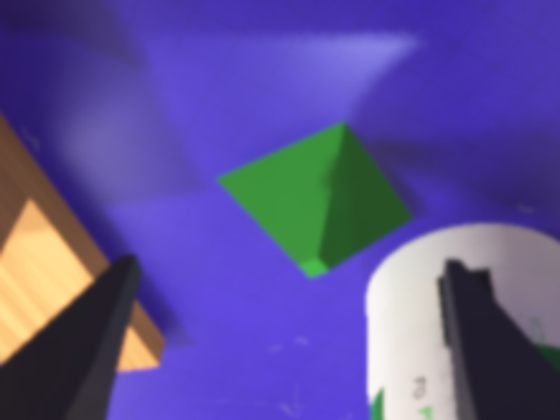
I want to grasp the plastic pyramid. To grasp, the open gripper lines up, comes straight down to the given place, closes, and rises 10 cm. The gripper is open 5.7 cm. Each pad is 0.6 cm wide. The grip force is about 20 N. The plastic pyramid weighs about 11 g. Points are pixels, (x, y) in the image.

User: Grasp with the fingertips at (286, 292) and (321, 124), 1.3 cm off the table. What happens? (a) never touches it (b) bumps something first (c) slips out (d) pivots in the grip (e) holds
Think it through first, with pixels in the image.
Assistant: Way in: clear.
The fingers overlap it by 1.0 cm from their tips.
They meet a corner or a slope.
That's too steep for friction to hold.
Answer: c
